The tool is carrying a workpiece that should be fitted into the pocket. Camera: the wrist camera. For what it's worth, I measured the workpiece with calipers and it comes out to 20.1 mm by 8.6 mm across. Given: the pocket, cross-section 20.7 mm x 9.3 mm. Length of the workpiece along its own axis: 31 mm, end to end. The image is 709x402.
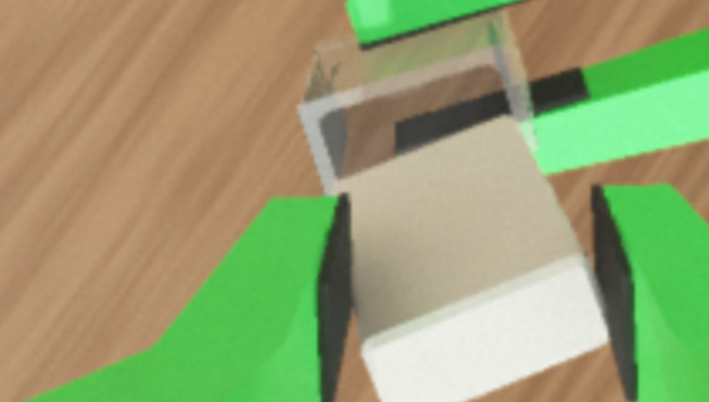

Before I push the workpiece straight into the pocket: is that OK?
Not yet. Swing the workpiece's rear end 9.1° to the left and 2.1° toward the viewer, pivoting on its leading end. Turn it 2.2° clockwise, as seen from its rear end. Move the workpiece 1.9 mm to the left and 2.0 mm toward the viewer. Then slide it straight in.
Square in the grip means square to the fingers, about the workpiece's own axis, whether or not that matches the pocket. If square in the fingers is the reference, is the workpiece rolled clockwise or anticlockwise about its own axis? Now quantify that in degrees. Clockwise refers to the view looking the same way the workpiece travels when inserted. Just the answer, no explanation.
Anticlockwise, 17.0°
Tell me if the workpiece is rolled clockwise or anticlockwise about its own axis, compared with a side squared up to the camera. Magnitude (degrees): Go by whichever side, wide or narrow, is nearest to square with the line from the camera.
Anticlockwise, 1.5°
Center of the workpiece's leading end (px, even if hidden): (433, 182)
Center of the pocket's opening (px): (418, 127)
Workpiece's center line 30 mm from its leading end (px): (488, 337)
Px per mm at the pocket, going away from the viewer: 8.8
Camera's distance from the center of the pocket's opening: 16.5 cm
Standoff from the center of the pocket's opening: 10.0 mm
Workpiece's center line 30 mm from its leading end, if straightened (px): (431, 325)
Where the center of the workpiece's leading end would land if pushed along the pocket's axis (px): (434, 145)
